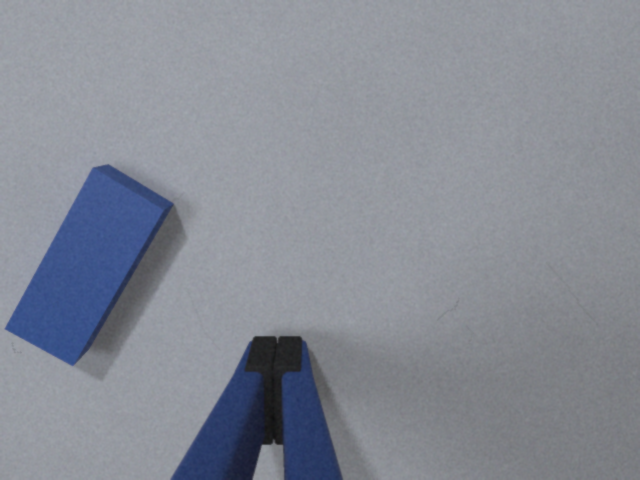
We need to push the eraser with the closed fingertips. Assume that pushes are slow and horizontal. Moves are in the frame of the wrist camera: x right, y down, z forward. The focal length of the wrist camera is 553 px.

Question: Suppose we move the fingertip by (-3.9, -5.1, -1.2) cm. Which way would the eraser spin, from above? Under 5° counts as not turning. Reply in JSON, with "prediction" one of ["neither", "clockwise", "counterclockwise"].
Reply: {"prediction": "counterclockwise"}
